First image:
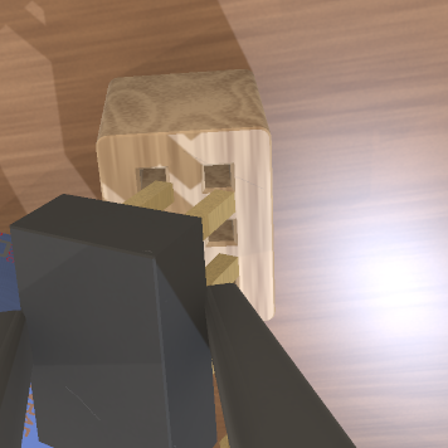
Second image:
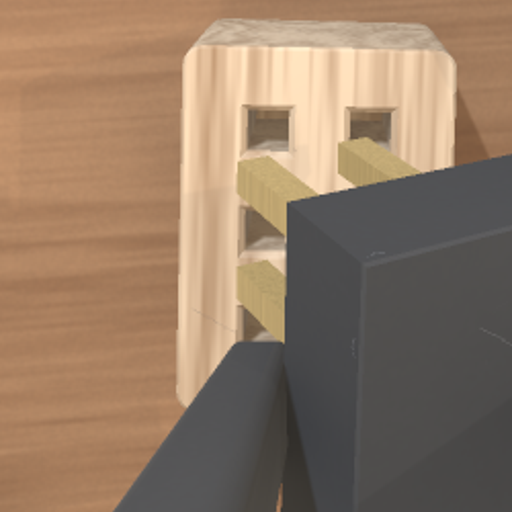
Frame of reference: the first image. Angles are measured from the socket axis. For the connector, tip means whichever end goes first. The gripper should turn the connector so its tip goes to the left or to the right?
So the tip goes to the left.
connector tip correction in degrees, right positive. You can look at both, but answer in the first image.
-29
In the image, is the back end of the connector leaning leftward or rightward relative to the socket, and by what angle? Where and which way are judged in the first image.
Leftward, 29°
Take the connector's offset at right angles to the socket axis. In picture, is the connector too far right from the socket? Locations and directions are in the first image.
Yes
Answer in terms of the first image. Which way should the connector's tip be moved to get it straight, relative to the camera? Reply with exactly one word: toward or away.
toward
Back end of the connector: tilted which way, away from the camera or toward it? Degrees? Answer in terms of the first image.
Toward the camera, 8°
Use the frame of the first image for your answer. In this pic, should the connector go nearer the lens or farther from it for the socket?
Farther
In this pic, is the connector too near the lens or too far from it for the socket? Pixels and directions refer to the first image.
Too near
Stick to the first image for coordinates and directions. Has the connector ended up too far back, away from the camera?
No
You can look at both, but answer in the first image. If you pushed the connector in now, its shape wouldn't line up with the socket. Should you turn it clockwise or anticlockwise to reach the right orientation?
Turn it clockwise.
